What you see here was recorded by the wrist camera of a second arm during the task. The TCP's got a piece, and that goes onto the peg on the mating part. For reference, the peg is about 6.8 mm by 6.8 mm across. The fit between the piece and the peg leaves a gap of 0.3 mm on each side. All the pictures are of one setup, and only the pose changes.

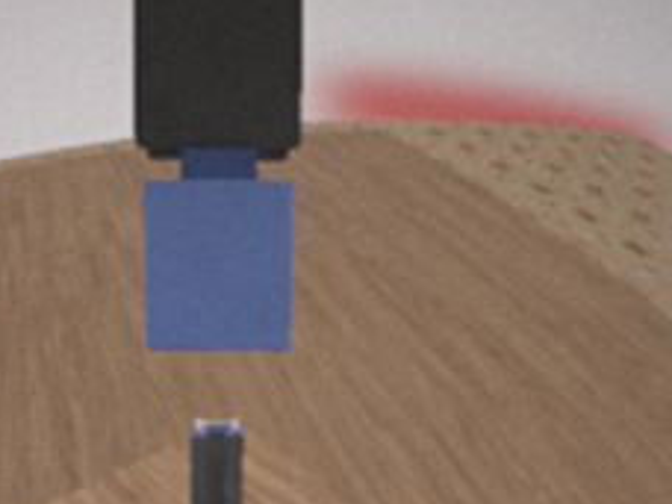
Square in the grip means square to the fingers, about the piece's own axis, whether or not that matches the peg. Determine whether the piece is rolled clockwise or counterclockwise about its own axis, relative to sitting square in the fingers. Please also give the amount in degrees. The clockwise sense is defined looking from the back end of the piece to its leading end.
0°

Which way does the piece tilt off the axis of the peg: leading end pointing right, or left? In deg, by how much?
0°

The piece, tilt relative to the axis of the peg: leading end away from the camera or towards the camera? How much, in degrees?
0°

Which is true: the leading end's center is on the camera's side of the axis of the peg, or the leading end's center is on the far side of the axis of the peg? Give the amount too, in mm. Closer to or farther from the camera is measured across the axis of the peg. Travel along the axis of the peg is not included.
0.0 mm

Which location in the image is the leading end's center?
(217, 340)

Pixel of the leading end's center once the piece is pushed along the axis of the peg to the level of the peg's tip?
(216, 423)

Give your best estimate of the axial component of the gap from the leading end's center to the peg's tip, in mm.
10.8 mm

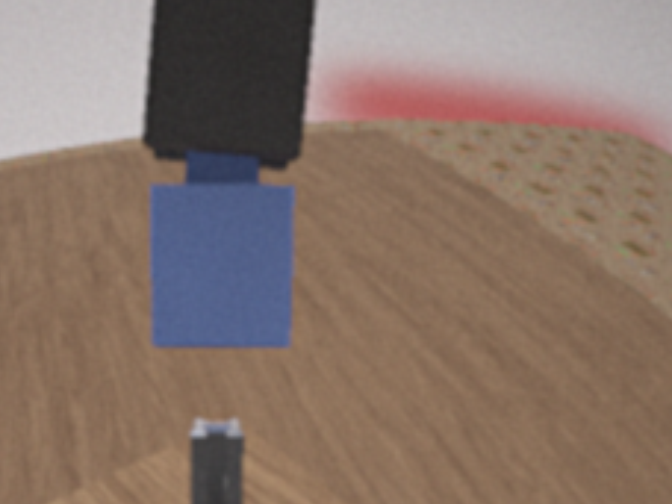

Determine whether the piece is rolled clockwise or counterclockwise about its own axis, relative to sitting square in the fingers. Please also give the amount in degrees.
0°

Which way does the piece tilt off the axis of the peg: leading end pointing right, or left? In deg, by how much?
0°

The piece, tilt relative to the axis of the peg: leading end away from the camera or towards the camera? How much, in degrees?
0°

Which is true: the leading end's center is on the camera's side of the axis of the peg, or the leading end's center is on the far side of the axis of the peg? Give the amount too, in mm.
far side, 4.0 mm

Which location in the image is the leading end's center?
(220, 337)

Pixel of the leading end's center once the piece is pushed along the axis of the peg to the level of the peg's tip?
(220, 415)

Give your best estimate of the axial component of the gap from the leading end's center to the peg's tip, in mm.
10.5 mm

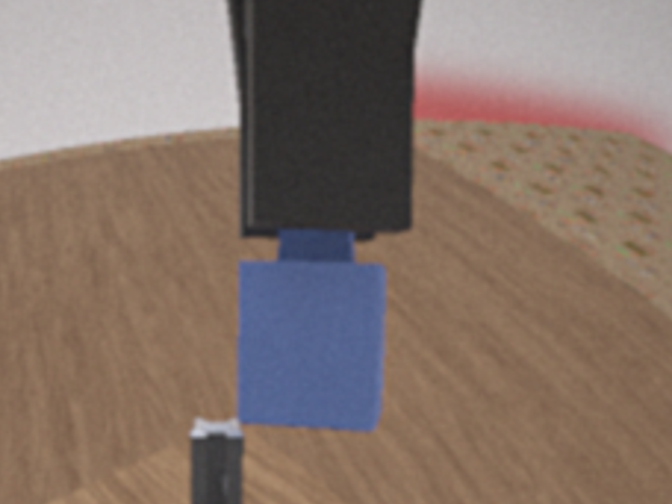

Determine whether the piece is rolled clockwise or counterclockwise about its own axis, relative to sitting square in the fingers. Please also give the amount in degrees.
clockwise, 17°

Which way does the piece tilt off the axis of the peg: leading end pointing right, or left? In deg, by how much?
right, 1°

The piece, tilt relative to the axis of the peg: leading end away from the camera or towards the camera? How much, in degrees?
towards, 5°

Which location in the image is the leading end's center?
(313, 417)

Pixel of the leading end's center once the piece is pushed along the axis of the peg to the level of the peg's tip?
(313, 424)

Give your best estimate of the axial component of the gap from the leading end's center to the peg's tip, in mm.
1.0 mm

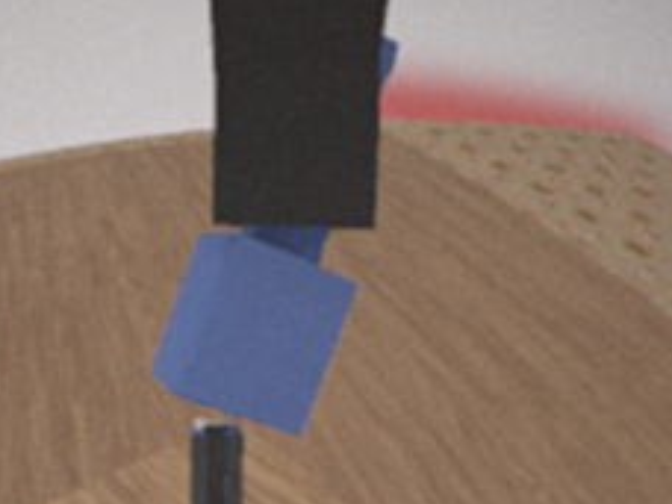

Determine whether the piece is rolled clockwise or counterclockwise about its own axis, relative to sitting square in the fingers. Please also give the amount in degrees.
counterclockwise, 14°

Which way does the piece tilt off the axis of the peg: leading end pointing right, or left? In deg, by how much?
left, 19°

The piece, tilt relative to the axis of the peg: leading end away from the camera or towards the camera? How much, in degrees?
towards, 7°

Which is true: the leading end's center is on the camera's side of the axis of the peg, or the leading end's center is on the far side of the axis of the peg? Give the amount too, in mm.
camera's side, 1.5 mm

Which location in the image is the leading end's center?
(221, 402)

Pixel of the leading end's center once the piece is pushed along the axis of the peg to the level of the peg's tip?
(221, 426)

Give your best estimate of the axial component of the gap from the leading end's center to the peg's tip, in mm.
3.1 mm

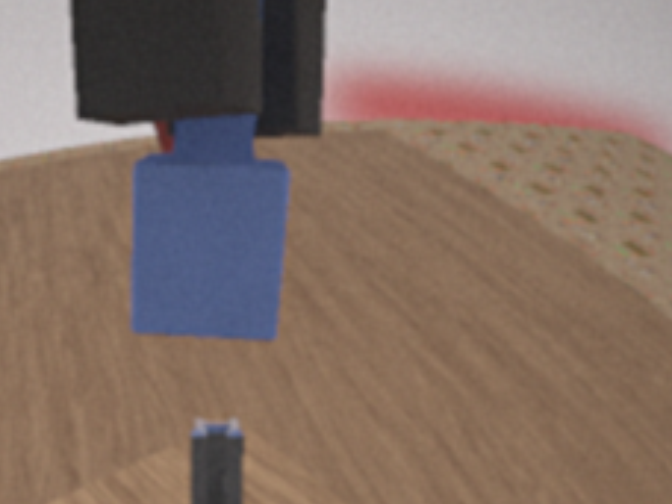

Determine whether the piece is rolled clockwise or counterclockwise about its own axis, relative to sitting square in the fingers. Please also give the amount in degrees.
counterclockwise, 28°

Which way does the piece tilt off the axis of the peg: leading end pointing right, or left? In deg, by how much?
left, 3°

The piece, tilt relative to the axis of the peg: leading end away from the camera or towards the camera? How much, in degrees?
away, 10°

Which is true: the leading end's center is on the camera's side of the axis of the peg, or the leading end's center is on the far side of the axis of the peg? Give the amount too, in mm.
0.0 mm

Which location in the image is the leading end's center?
(206, 317)

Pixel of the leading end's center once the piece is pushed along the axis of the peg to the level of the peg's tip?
(205, 423)

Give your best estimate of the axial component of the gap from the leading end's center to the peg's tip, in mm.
13.7 mm

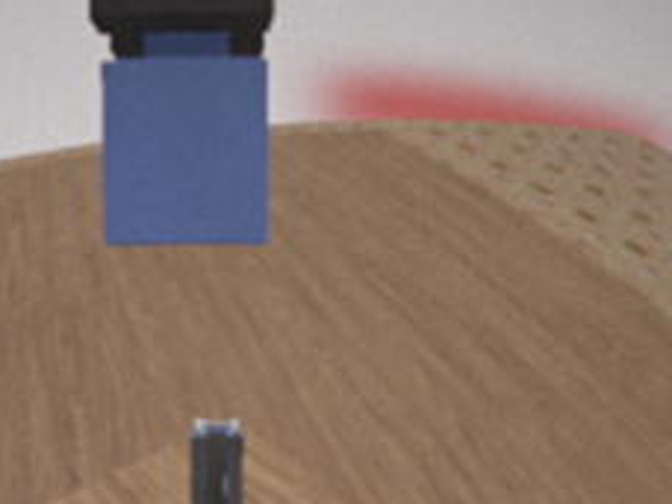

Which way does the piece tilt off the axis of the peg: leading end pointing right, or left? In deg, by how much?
0°

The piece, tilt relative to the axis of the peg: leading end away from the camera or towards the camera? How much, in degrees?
away, 1°

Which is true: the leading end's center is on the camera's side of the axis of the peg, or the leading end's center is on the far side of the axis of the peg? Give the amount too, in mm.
camera's side, 7.6 mm

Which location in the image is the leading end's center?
(188, 242)

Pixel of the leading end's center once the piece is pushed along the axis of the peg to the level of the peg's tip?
(188, 439)

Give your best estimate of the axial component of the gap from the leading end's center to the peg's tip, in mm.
23.0 mm

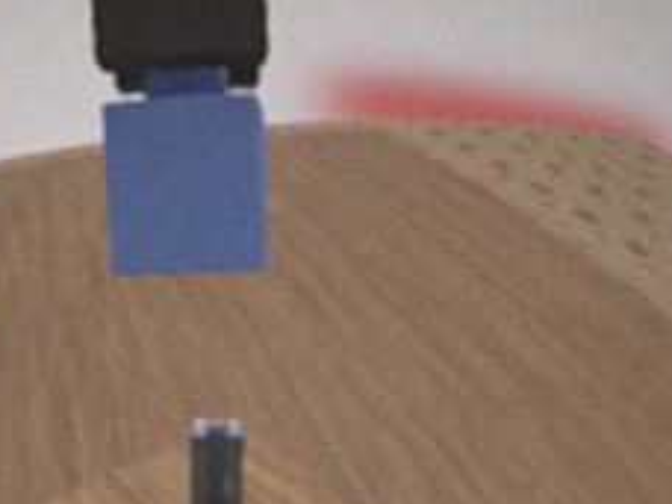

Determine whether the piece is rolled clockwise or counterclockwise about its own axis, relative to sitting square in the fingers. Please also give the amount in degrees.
clockwise, 7°

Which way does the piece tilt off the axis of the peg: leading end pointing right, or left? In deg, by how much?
right, 2°

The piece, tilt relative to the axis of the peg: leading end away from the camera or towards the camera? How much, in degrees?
away, 1°

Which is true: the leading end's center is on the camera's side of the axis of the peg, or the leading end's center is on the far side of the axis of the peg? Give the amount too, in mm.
camera's side, 2.5 mm

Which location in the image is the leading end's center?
(195, 267)

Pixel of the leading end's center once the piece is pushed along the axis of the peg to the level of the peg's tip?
(195, 428)

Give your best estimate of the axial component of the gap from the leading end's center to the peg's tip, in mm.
19.9 mm

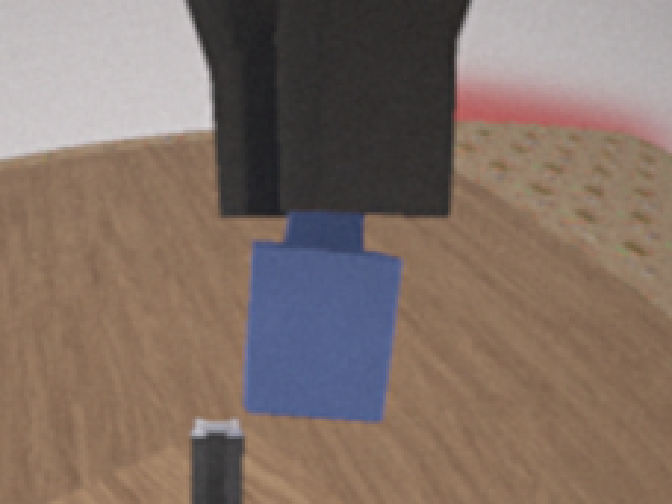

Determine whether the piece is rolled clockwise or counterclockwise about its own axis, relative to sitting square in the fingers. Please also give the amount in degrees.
clockwise, 24°

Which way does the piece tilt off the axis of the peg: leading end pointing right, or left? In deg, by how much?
left, 3°

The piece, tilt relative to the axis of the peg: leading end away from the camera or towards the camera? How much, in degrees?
away, 2°

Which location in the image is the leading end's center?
(308, 400)

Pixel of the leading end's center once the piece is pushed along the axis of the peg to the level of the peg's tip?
(307, 424)

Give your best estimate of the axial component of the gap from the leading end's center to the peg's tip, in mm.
3.3 mm
